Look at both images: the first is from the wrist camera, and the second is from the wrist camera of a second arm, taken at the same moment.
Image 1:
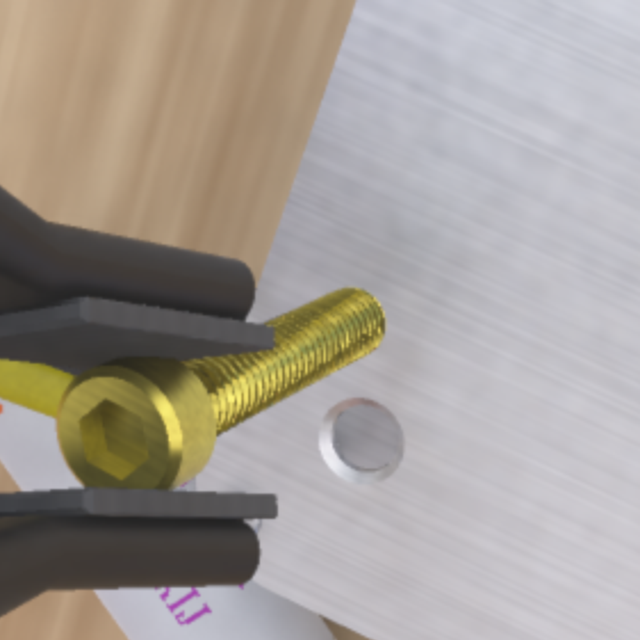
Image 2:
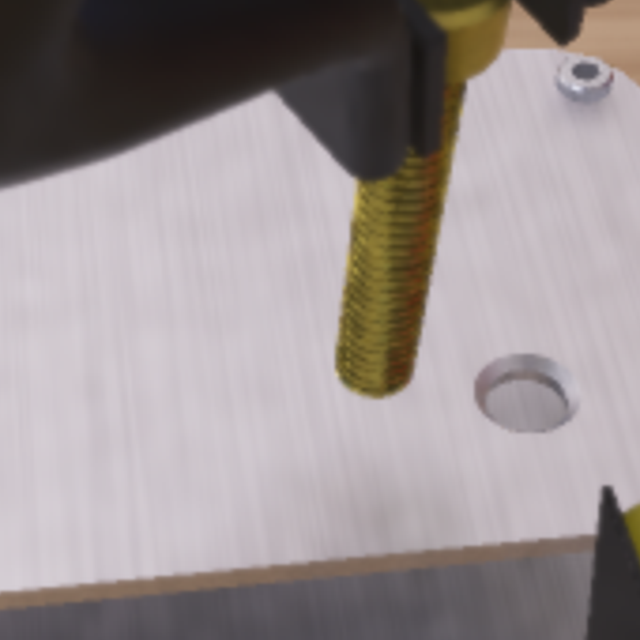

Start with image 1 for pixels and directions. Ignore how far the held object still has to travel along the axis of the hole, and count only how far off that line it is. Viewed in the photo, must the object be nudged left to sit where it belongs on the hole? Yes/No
Yes
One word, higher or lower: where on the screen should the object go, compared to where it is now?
lower
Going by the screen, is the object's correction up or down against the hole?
The correction is down on the screen.
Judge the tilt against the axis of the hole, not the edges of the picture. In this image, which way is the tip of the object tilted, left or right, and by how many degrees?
Right, 6 degrees
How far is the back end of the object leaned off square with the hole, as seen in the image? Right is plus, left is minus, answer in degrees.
-6°
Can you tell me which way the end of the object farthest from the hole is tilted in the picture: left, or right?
Left
